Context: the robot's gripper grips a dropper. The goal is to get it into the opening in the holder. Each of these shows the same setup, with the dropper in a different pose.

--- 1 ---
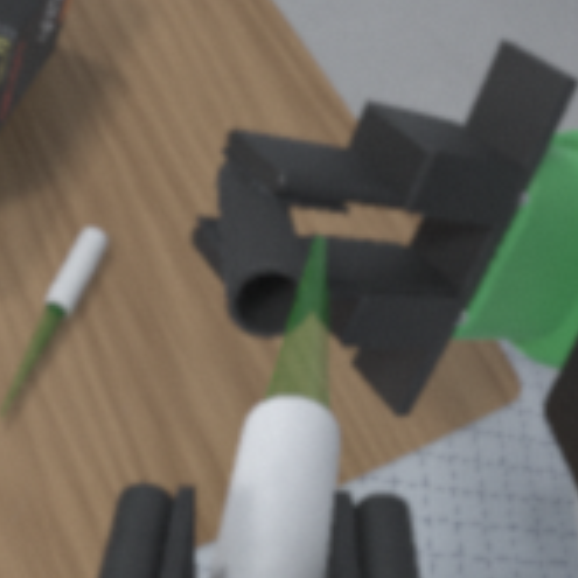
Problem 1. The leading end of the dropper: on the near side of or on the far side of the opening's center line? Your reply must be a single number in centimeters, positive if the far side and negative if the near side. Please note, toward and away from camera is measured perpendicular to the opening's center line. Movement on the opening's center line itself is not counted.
-1.0
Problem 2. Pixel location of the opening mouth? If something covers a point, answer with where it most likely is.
(269, 302)

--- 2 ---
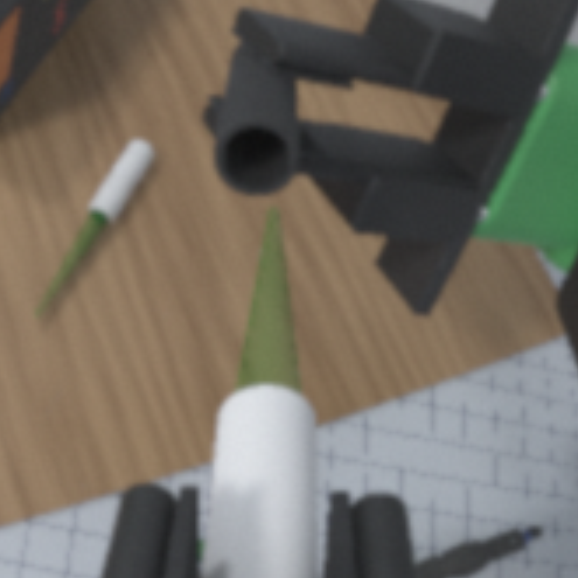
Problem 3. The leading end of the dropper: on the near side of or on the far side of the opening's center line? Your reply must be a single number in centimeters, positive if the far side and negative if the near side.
0.4
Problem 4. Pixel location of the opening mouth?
(256, 158)

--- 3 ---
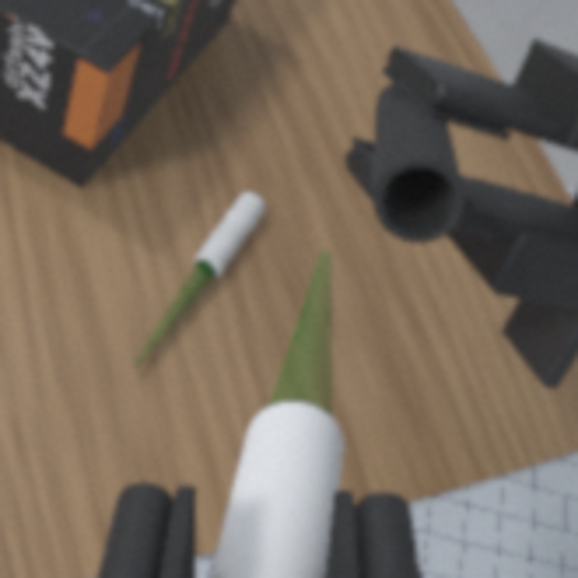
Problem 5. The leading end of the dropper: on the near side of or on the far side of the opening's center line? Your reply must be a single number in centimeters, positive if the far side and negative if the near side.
1.0
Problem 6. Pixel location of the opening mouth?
(419, 201)

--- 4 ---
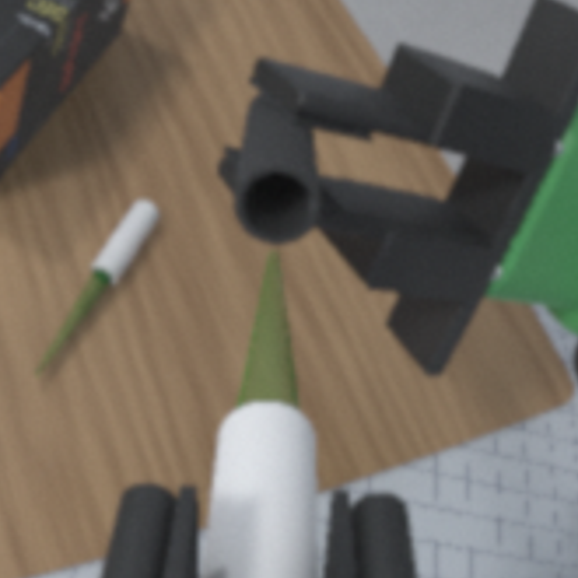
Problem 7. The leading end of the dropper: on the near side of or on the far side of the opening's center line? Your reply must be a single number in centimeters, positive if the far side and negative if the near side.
0.6
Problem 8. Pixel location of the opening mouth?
(277, 205)

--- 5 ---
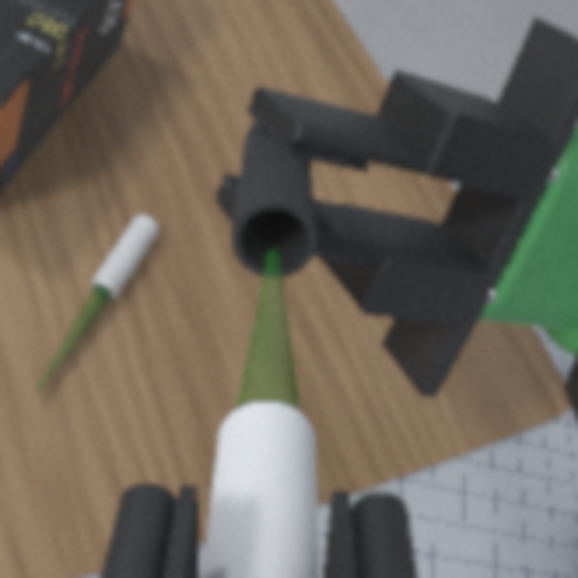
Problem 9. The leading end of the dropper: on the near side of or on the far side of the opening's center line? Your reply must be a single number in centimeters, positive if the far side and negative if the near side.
0.0
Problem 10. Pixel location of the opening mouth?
(274, 240)
